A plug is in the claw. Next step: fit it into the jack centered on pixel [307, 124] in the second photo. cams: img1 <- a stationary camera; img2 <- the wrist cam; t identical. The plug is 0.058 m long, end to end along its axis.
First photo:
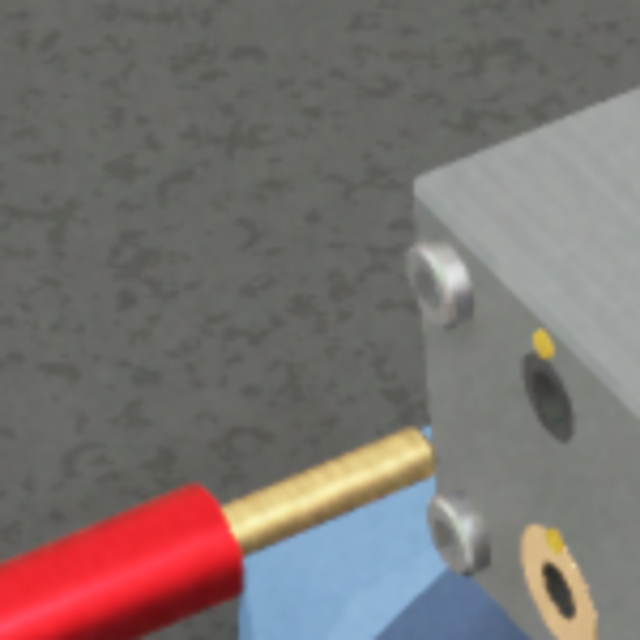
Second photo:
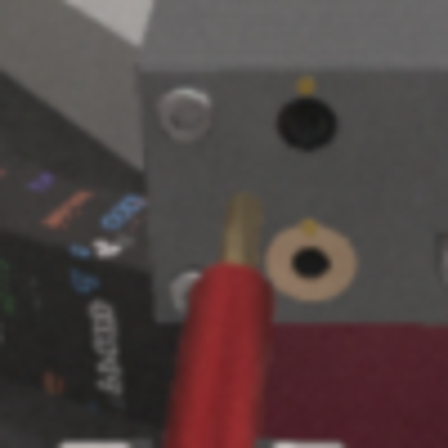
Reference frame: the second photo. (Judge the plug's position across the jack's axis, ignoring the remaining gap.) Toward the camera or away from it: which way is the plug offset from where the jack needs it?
Away
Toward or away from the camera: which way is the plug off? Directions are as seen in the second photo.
Away from the camera
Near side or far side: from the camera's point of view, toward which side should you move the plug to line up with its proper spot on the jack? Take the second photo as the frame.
Near side
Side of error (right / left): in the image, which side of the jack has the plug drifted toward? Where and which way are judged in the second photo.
Left
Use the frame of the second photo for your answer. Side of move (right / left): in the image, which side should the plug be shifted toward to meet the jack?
Right
